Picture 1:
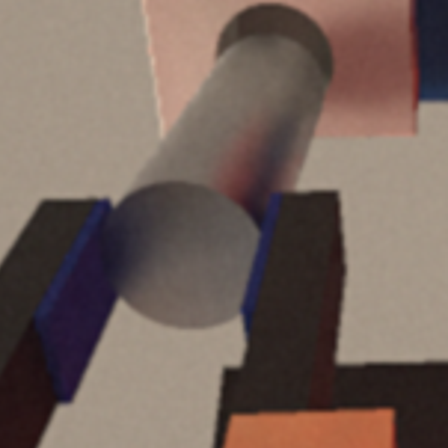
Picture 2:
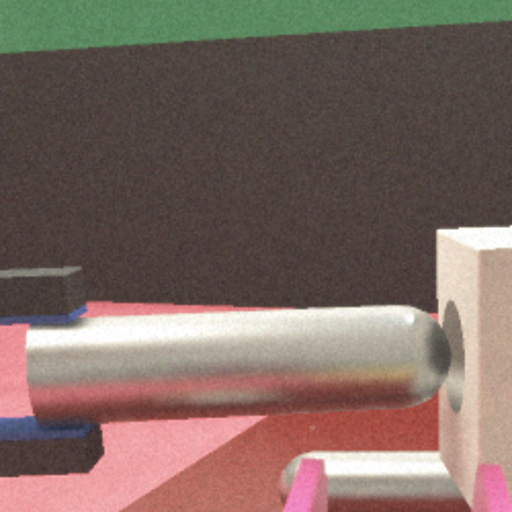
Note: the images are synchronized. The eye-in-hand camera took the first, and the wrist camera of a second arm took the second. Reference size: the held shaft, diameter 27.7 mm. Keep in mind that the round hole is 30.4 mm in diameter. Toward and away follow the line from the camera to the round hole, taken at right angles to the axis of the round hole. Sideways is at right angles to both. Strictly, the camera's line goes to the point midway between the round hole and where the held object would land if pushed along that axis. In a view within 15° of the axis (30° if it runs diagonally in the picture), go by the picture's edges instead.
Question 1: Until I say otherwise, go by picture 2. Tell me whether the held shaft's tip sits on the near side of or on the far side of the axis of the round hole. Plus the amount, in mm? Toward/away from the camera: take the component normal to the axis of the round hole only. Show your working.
Picture 2: tip at (449, 354), round hole at (452, 356)
Picture 1: tip at (276, 75), round hole at (274, 61)
Let g be the gap along the axis, d the offset away from picture 2's camera, and s the offset downward in picture 2
s ≈ -0.6 mm
In picture 2 it looks 0.9 mm out along the axis: 0.98 g + 0.2 d = 0.9
In picture 1 it looks 2.0 mm across the axis (right is positive): 0.71 d + 0.71 s = 2.0
Solving: g = 0.2 mm, d = 3.4 mm
So: 3.4 mm to the far side
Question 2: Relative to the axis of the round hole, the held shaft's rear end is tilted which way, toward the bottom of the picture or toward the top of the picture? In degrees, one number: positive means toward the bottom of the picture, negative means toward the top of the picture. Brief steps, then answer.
Tip at (449, 354)
50 mm back along its center line: (263, 363)
If it were straight, that would be at (263, 365)
The difference has a component of 2.2 px toward the top of the picture
At about 3.8 px/mm, that's 2.2 / 3.8 = 0.6 mm
Its rear end leans asin(0.6 / 50) = 1° that way, so its tip points toward the bottom of the picture
So: -1
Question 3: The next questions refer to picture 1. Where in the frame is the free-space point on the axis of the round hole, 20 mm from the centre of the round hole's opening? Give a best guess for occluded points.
(263, 83)
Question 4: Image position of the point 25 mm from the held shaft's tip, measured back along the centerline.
(261, 105)
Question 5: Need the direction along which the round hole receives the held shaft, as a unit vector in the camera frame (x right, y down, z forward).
[-0.03, -0.43, 0.90]
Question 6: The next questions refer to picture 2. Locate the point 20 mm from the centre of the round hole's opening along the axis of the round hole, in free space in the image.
(378, 361)
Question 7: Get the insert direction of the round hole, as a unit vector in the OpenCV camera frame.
[0.99, -0.07, 0.13]
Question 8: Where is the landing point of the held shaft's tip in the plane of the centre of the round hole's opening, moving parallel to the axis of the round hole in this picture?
(450, 354)
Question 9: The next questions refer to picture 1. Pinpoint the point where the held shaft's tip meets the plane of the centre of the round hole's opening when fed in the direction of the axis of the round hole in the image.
(276, 75)
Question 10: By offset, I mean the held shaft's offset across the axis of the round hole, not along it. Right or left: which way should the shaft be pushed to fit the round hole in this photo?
It should be pushed to the left.
